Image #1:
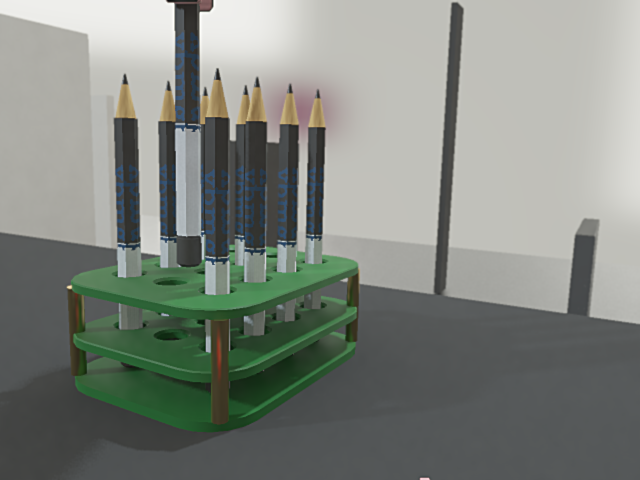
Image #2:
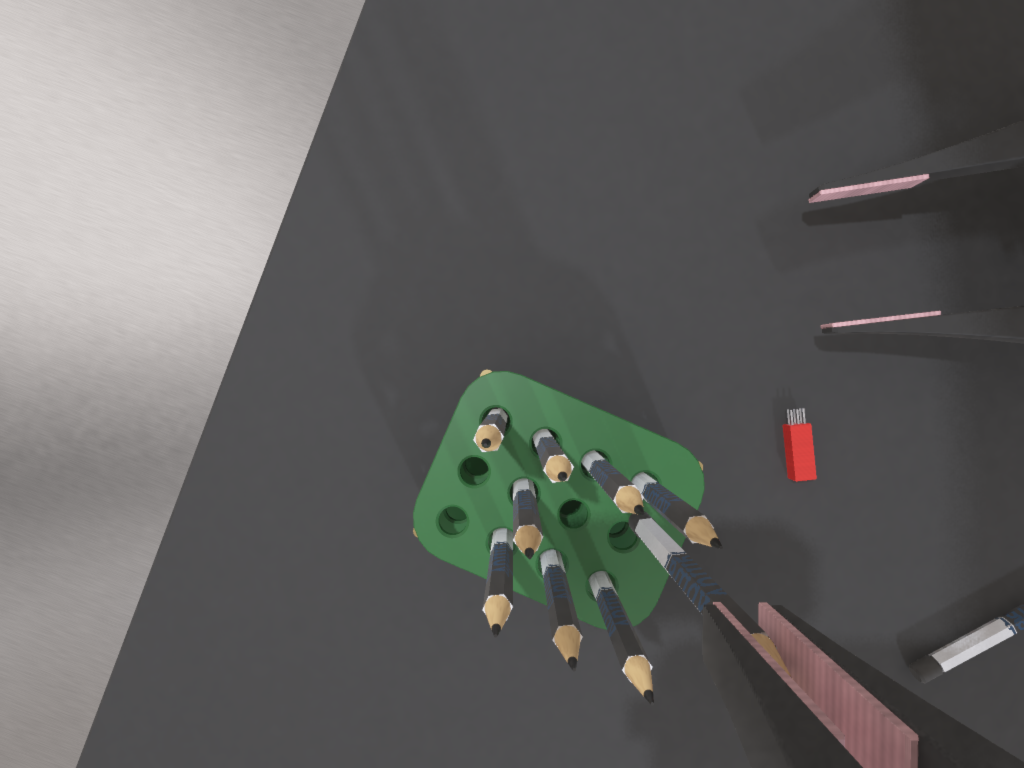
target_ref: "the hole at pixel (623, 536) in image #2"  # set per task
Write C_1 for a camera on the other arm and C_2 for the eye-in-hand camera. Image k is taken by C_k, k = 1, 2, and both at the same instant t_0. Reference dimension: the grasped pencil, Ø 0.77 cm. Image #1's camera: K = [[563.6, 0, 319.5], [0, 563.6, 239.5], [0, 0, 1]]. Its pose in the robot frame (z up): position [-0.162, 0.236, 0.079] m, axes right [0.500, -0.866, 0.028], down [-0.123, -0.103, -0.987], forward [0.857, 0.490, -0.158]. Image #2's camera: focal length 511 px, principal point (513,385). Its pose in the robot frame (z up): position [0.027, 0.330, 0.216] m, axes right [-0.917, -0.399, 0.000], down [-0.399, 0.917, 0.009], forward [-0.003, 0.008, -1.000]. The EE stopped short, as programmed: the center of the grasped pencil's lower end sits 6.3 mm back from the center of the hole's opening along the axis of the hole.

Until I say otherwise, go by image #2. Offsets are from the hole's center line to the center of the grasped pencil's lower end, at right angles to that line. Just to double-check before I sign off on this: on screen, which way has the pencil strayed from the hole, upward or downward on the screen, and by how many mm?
Upward, 7.4 mm
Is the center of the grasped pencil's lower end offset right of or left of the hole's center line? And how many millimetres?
3.8 mm right
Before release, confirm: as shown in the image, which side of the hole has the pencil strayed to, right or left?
Right
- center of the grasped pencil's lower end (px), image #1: (189,265)
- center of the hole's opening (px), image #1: (171,281)
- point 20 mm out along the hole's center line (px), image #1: (170,219)
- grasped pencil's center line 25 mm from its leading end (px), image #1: (188,185)
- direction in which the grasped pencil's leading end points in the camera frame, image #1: [-0.03, 0.99, 0.16]
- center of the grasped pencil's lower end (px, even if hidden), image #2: (639,520)
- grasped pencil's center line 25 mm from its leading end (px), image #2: (660,544)
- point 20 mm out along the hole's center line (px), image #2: (637,556)
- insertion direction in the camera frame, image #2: [0.00, -0.01, 1.00]
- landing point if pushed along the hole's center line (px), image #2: (634,515)
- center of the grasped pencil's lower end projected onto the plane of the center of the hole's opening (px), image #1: (189,285)
